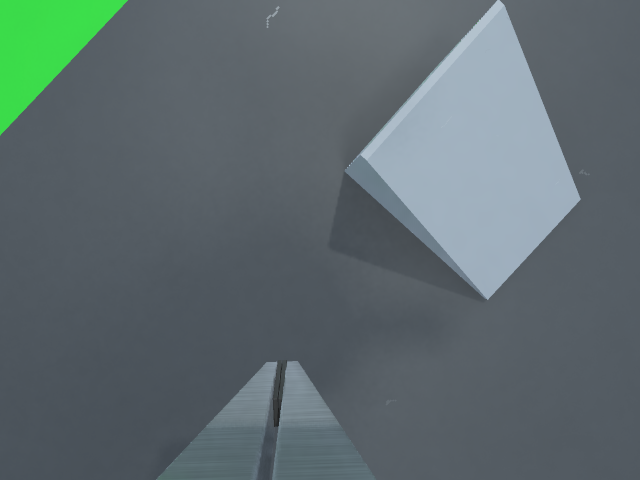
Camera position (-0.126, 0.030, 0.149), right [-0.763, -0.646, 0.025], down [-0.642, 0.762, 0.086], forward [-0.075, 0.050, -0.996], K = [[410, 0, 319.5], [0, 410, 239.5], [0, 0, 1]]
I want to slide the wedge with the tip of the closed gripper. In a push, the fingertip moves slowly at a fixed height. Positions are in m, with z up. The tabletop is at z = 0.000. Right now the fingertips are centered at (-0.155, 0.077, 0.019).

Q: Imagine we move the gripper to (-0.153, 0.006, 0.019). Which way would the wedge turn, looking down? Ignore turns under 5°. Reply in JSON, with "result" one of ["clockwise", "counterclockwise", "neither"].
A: {"result": "neither"}

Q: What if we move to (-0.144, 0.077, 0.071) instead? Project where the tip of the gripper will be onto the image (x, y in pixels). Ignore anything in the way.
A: (222, 445)

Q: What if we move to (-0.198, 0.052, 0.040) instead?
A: (454, 431)
